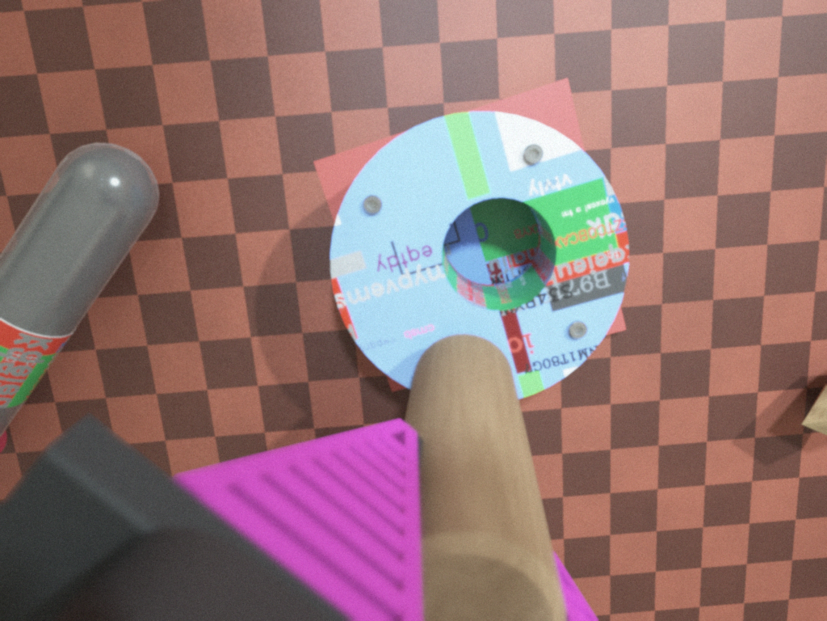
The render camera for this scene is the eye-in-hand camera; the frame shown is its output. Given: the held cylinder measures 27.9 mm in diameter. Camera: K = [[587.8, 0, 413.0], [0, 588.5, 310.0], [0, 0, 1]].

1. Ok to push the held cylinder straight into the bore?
Not yet. Move the held cylinder 15.2 mm right and 32.2 mm toward the camera. Then slide it straight in.
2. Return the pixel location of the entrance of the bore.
[498, 255]
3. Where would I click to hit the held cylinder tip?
[463, 378]
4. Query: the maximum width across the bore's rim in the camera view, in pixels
116
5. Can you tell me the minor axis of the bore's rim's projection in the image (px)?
112
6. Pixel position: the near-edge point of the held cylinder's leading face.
[456, 338]
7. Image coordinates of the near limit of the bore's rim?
[490, 198]
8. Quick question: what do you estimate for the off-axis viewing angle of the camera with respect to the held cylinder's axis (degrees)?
22
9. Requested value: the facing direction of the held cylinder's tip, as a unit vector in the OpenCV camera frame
[0.08, -0.27, 0.96]
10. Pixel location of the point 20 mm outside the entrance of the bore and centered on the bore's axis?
[504, 269]
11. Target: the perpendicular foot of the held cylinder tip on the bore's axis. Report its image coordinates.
[500, 258]
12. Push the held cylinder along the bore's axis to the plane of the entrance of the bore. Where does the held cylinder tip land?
[462, 371]
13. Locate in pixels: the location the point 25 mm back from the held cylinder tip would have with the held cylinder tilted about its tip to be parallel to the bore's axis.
[464, 416]
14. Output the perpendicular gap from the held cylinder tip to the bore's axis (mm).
35.6
